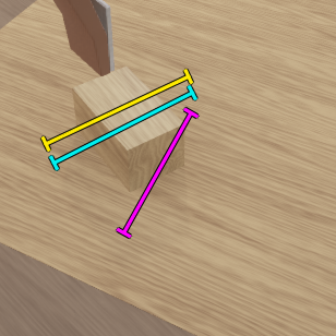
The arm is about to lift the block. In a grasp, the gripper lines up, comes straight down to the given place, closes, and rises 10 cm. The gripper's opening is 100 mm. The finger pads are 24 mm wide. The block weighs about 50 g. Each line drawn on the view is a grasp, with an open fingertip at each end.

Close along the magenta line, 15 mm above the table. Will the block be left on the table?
Yes.
